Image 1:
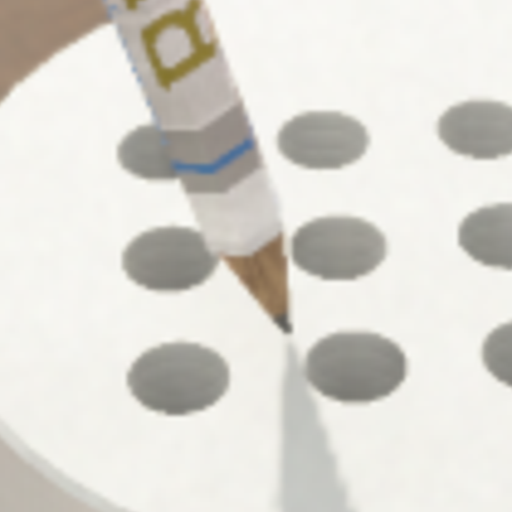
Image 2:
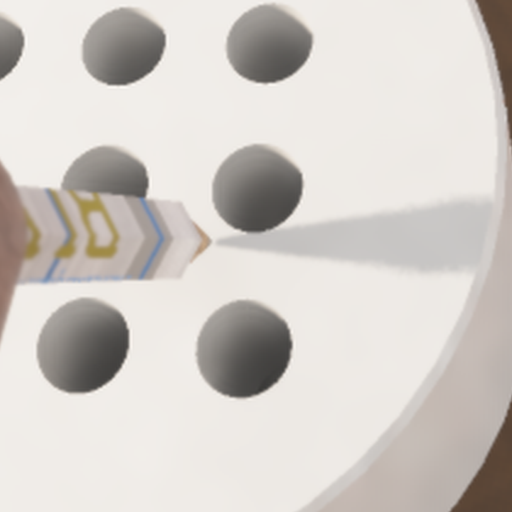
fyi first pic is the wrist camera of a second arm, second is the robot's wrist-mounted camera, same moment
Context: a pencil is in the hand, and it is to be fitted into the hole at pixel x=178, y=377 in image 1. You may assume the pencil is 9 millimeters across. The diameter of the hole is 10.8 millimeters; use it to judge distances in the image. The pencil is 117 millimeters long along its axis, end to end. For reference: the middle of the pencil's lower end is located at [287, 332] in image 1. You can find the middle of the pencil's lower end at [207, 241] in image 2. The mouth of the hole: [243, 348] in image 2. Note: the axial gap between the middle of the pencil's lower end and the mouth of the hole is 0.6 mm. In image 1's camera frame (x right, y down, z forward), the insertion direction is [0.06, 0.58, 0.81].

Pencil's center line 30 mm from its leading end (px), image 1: [193, 98]
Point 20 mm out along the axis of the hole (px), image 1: [170, 230]
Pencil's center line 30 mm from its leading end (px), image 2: [96, 238]
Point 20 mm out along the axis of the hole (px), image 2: [198, 297]
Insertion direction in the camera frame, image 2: [0.18, 0.47, 0.87]
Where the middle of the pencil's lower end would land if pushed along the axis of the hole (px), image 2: [209, 243]
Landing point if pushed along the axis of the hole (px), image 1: [287, 336]
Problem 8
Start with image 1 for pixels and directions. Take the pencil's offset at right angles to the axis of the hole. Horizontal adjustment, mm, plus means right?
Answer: -11.5 mm
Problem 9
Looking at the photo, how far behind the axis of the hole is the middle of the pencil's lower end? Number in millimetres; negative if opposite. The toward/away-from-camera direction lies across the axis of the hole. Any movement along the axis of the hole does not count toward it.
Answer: 5.6
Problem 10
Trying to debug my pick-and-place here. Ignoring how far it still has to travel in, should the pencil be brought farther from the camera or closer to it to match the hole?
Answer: Closer
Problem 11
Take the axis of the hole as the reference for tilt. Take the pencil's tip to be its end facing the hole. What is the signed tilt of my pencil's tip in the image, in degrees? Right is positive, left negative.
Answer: 17°
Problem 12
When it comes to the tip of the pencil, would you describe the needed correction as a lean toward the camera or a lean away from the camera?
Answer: Away
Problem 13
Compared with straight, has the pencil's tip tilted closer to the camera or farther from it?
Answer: Closer to the camera.
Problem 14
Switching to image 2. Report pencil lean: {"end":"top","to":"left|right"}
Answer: {"end":"top","to":"left"}
